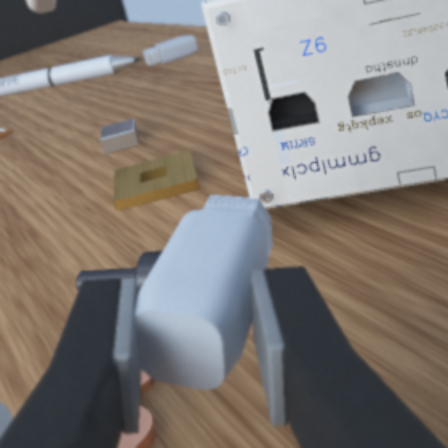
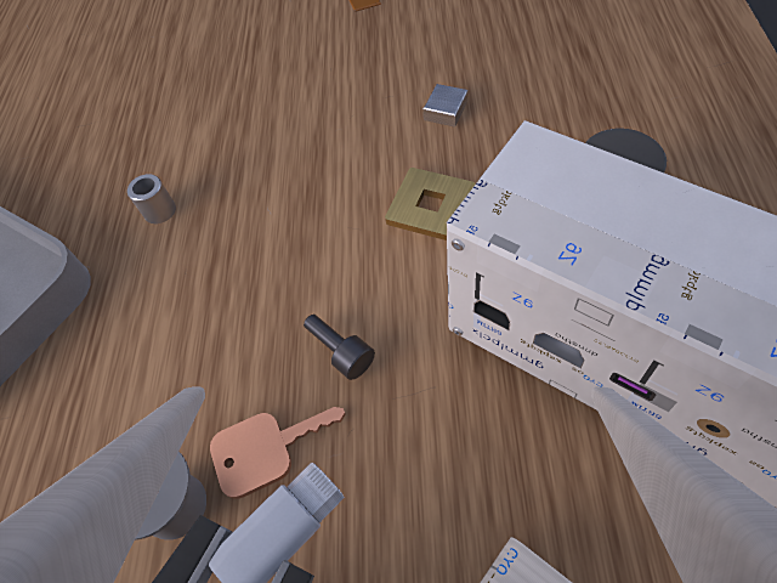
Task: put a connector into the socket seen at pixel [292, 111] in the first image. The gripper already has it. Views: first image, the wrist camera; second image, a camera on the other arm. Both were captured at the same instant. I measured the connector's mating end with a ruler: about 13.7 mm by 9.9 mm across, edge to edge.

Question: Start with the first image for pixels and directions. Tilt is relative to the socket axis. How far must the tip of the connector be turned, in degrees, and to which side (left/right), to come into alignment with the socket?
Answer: 10 degrees, left
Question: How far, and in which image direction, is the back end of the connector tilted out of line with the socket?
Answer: 10° to the left
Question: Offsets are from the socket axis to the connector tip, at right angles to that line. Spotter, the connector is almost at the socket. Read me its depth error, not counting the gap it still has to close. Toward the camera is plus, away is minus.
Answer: +4 mm
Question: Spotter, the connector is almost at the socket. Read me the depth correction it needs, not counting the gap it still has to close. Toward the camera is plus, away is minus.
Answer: -4 mm
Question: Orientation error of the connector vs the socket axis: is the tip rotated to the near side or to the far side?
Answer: near side
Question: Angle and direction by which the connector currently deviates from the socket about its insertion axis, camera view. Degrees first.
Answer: 10° clockwise
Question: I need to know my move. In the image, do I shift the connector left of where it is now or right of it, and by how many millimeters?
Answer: Right of it, 13 mm
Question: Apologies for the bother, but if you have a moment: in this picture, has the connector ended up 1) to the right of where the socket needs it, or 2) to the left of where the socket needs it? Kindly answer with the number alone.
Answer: 2
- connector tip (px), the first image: (236, 218)
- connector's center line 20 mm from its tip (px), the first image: (210, 276)
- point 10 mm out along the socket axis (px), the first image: (293, 122)
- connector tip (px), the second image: (328, 478)
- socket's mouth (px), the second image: (491, 314)
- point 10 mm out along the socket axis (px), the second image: (477, 335)
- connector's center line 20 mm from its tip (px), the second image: (277, 530)
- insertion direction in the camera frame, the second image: [0.56, -0.73, 0.39]
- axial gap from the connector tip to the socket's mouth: 78 mm
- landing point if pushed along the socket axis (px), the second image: (462, 288)
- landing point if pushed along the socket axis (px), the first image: (248, 97)
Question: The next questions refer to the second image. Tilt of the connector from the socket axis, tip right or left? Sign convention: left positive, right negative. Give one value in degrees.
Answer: -10
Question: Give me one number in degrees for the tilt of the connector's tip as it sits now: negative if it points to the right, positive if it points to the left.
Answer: -10°
